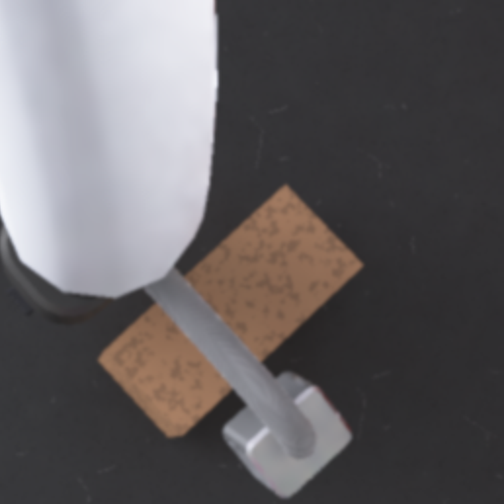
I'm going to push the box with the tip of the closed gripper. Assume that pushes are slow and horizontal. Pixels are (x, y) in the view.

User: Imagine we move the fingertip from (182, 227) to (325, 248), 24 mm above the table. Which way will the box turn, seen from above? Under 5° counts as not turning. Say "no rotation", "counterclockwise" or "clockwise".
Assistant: clockwise
